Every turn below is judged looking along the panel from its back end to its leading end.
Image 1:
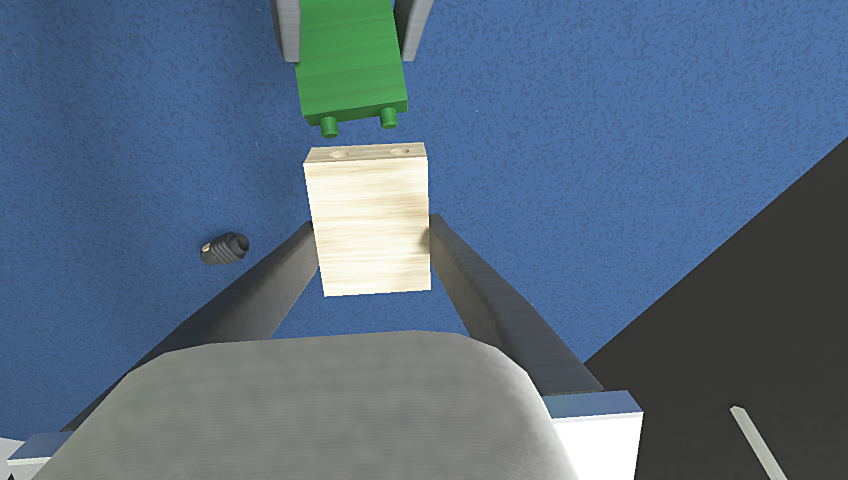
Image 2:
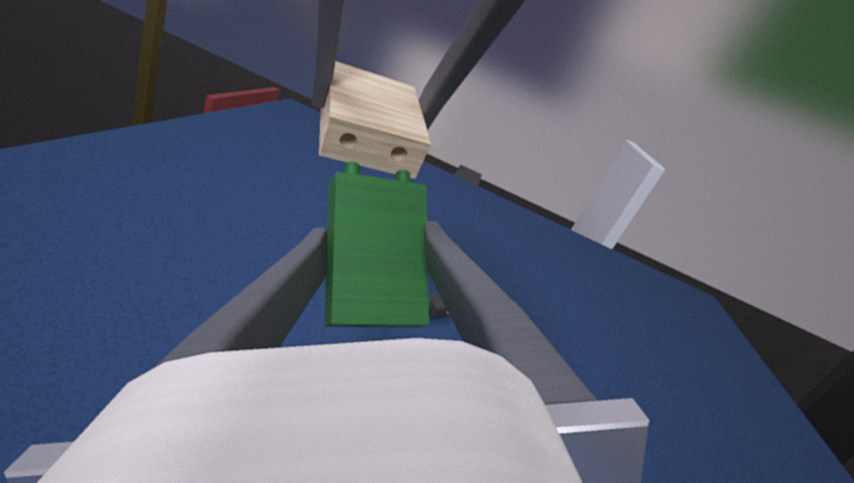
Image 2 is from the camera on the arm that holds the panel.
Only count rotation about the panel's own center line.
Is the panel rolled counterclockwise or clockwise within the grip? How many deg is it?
22 deg clockwise
